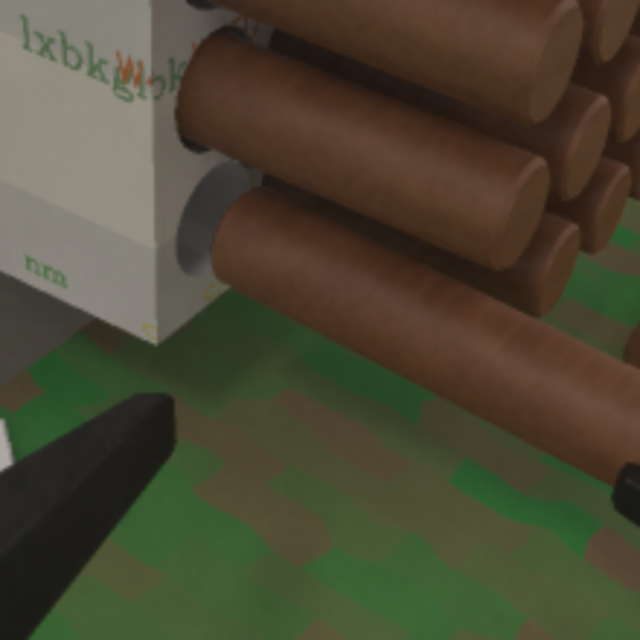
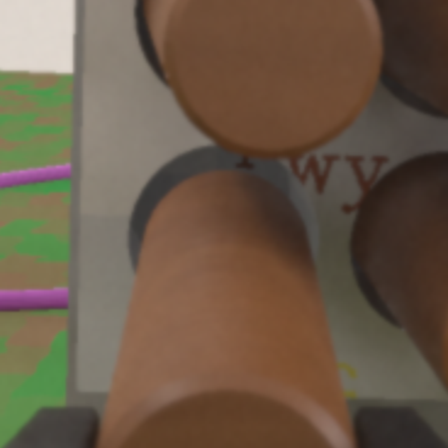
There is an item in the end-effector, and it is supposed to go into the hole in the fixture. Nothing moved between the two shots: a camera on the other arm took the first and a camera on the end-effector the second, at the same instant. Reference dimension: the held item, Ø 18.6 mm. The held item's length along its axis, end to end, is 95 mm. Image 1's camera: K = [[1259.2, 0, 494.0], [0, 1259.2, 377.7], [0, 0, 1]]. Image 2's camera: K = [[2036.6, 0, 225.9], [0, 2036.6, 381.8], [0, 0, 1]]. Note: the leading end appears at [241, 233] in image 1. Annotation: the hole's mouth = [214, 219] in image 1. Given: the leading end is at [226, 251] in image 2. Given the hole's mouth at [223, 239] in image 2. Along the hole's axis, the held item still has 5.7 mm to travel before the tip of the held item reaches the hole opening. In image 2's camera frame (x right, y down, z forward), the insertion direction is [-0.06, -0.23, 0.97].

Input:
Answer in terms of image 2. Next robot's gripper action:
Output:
Swing the item's rear end 3° right, pivoting on its leading end. Then slide it straight in.
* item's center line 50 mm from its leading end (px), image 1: [483, 356]
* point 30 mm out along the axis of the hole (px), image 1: [359, 283]
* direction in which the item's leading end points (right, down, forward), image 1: [-0.85, -0.44, 0.28]
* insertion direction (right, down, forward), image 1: [-0.88, -0.40, 0.25]
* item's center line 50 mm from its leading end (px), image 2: [226, 355]
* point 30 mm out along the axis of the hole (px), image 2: [240, 288]
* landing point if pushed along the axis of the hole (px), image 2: [223, 243]
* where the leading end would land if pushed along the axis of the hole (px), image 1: [214, 221]
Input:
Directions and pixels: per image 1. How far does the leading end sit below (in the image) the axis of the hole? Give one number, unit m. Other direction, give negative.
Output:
0.0003
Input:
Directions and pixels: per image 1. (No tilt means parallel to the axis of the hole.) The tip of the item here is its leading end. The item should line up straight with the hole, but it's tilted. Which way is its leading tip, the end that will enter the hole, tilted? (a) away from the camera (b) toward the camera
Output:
a
